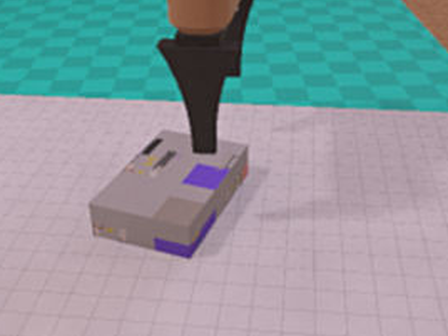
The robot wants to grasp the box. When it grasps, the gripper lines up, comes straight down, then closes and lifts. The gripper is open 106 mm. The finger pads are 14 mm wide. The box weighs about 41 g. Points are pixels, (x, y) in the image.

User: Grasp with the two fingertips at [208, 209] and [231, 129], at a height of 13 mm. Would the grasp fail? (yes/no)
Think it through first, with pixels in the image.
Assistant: Way in: a finger hits the box at [211, 195].
Answer: yes
